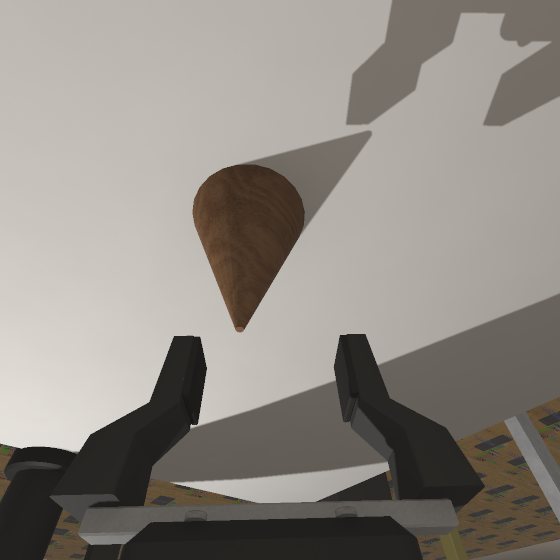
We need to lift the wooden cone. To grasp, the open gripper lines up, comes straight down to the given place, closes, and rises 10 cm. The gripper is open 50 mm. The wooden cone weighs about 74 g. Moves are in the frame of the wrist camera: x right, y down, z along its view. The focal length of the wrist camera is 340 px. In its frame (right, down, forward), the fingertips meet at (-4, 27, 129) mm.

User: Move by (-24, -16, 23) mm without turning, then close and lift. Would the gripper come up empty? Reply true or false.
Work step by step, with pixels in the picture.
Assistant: Open fingertips: (162, 305) and (275, 304)
Their height above the table: 79 mm
Way in: clear.
The fingers overlap it by 13 mm from their tips.
Width at the pads: 12 mm
Once gripped, the pads press on it about 20° from head-on.
Weight: about 74 g
Center of mass: (247, 240), 0 mm horizontally from the middle of where it's gripped
The pads can hold that.
Answer: false
